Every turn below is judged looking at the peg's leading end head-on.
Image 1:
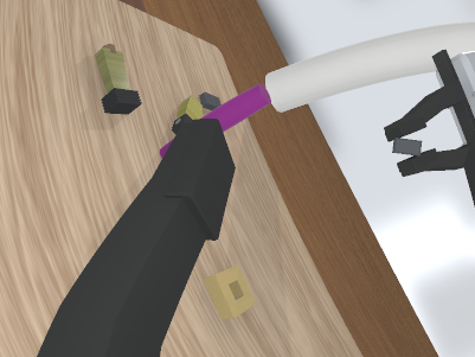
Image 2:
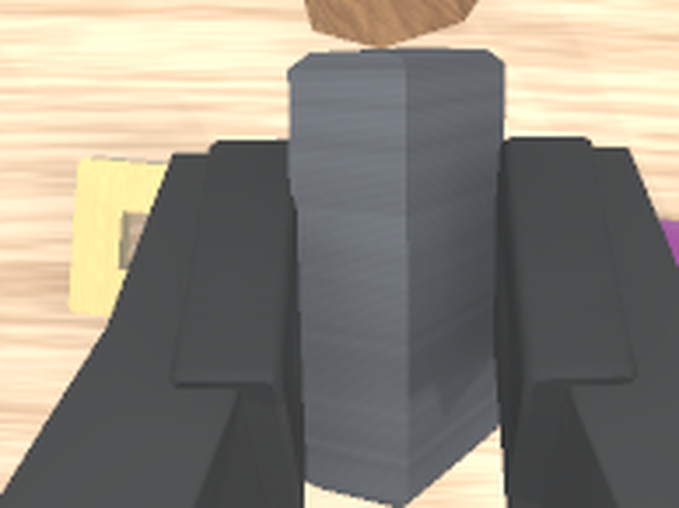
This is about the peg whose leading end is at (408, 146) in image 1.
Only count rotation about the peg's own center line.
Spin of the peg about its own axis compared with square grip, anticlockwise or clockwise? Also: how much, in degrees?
29° clockwise

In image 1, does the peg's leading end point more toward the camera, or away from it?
Toward

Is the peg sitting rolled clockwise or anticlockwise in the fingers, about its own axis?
Clockwise
